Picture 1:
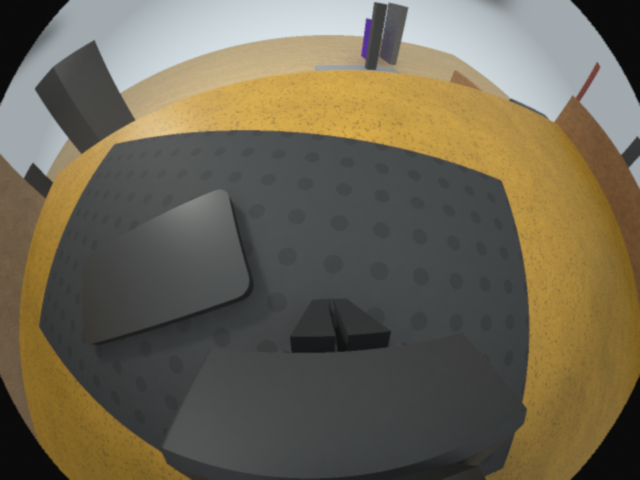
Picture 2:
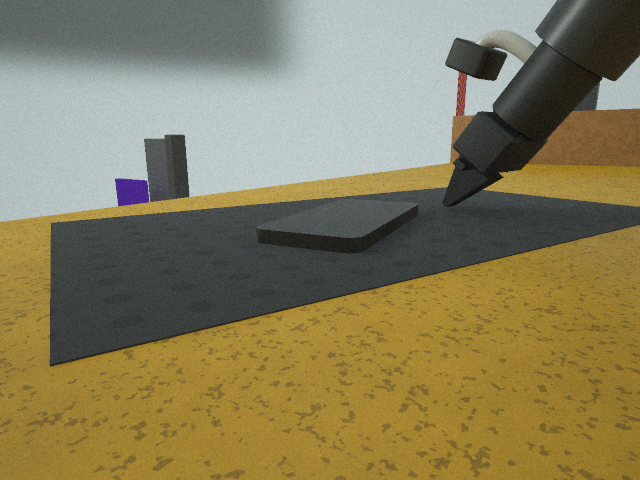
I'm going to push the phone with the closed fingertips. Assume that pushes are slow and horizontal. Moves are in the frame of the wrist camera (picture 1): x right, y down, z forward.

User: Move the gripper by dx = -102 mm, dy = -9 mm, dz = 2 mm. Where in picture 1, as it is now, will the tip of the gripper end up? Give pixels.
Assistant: (168, 277)

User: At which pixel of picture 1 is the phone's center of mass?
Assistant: (141, 275)

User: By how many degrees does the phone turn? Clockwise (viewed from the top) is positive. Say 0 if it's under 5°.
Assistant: 0

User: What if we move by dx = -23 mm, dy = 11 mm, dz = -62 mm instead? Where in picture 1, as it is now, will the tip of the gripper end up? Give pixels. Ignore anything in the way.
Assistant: (256, 395)

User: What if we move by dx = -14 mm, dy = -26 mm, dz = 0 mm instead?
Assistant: (302, 254)

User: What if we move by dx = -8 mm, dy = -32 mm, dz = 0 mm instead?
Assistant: (314, 243)

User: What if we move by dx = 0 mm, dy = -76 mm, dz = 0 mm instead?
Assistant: (329, 159)
